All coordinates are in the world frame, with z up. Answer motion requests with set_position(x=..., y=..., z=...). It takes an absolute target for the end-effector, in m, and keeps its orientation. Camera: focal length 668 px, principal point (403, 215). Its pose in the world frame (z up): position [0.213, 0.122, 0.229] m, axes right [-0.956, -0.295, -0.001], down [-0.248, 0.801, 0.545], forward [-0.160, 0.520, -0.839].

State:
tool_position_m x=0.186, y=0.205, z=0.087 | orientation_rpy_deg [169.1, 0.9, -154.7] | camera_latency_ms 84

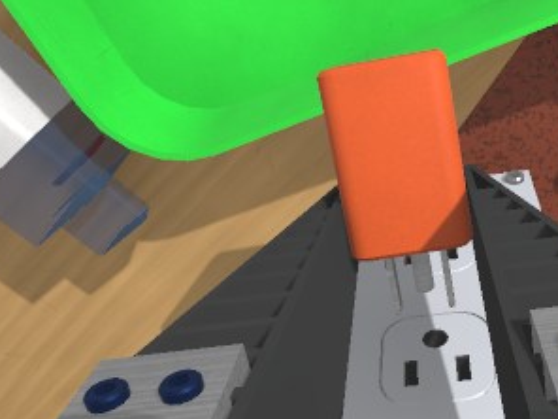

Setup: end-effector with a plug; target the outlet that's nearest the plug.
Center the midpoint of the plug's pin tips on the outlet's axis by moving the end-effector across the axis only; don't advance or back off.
set_position(x=0.185, y=0.205, z=0.094)

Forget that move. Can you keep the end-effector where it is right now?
set_position(x=0.186, y=0.205, z=0.087)
